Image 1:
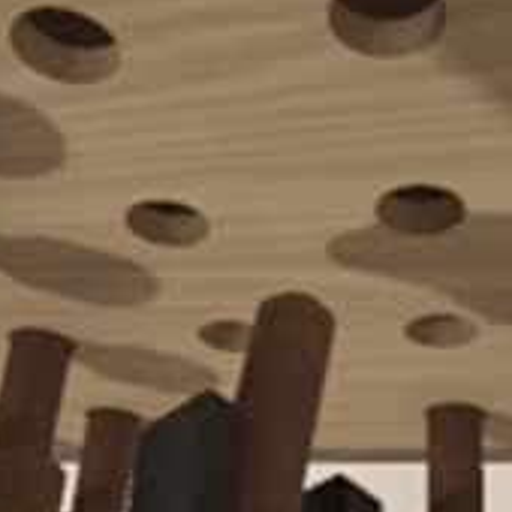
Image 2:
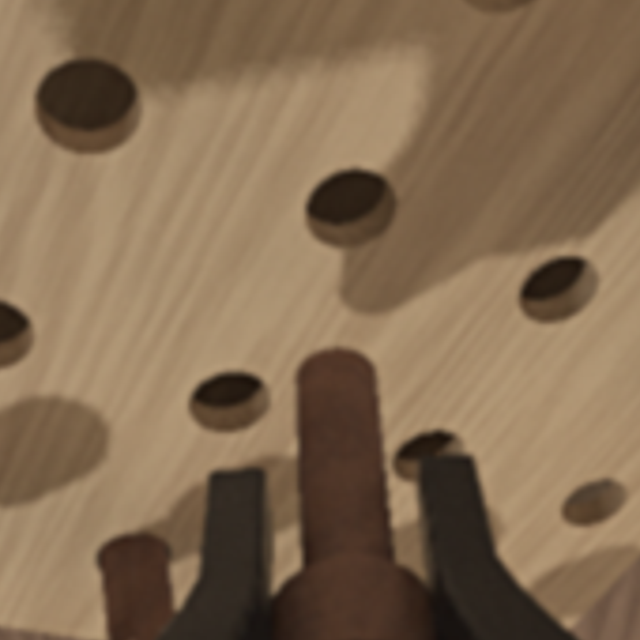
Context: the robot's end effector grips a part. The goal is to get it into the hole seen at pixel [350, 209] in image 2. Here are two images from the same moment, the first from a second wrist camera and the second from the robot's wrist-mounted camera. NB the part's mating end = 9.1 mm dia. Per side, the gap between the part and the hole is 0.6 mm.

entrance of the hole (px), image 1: [419, 210]
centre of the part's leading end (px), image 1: [298, 307]
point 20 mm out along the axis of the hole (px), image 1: [417, 374]
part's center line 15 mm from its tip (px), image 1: [272, 424]
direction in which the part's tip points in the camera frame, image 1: [0.18, -0.81, 0.56]
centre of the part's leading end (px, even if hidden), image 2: [335, 369]
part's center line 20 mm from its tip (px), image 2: [344, 505]
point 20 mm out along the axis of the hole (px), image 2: [393, 326]
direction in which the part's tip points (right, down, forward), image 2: [-0.07, -0.74, 0.67]
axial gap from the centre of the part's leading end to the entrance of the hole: 0.0097 m
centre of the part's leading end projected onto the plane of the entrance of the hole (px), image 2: [318, 314]
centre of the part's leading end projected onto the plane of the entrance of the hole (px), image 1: [304, 234]

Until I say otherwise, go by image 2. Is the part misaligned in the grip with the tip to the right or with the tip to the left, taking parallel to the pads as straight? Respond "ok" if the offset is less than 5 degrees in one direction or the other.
ok

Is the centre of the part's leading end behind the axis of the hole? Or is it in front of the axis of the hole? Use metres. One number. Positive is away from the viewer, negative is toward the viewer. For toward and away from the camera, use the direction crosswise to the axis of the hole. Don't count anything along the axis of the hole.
0.0125

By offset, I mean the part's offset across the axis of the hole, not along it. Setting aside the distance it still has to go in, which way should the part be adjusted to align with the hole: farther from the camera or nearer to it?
Nearer

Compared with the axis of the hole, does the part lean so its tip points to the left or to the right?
right

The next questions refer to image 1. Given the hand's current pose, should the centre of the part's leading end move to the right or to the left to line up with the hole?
right

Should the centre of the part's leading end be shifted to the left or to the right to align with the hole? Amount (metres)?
0.0130 m right

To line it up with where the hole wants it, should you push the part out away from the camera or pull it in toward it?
Pull in

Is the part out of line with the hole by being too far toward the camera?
No
